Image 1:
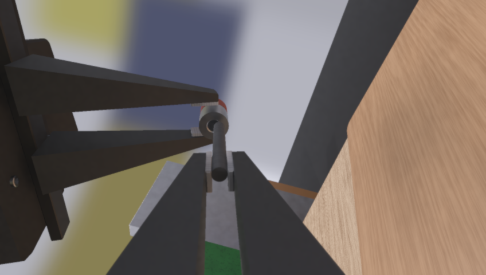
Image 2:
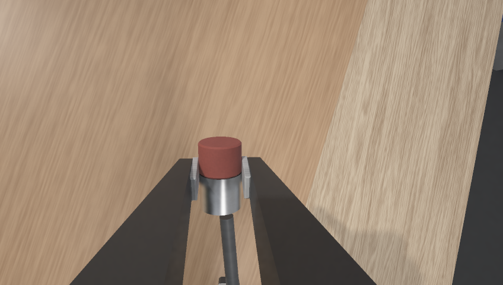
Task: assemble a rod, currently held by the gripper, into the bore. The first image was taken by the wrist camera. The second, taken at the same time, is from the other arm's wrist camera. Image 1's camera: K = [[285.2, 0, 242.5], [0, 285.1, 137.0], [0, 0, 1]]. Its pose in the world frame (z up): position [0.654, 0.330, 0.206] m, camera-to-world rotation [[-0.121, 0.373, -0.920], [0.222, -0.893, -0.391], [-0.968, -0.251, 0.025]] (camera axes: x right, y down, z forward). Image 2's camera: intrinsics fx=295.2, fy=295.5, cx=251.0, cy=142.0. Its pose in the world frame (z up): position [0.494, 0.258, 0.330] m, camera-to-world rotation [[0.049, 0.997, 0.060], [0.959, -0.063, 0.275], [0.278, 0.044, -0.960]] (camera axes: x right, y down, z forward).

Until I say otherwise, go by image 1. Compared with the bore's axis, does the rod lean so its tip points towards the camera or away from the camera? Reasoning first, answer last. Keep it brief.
If it were straight, the rod would be seen about 23° from end-on
It's seen about 19° from end-on
Its back end leans 23 - 19 = 4° towards the camera, so its tip points away from the camera
=> Away
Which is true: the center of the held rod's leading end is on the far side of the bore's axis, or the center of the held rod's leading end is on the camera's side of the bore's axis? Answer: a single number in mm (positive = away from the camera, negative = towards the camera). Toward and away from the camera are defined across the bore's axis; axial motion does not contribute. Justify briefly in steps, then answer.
Image 1: tip at (219, 127), bore at (213, 126)
Image 2: tip at (226, 216), bore at (221, 205)
Let g be the gap along the axis, d the offset away from image 1's camera, and s the offset to the right in image 1
s ≈ 2.6 mm
In image 1 it looks 0.5 mm out along the axis: 0.38 g + 0.92 d - 0.02 s = 0.5
In image 2 it looks 4.2 mm out along the axis: 0.89 g - 0.01 d - 0.46 s = 4.2
Solving: g = 6.0 mm, d = -1.9 mm
=> -1.9
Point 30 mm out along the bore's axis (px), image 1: (213, 154)
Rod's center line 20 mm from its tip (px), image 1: (219, 142)
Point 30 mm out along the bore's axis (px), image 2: (222, 274)
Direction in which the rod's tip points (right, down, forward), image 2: [-0.06, -0.96, -0.26]
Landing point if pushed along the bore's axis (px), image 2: (226, 201)
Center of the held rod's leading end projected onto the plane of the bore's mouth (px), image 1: (219, 122)
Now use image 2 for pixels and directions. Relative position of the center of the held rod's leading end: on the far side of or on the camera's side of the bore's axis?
Far side
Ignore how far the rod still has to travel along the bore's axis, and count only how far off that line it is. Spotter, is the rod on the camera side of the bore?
No
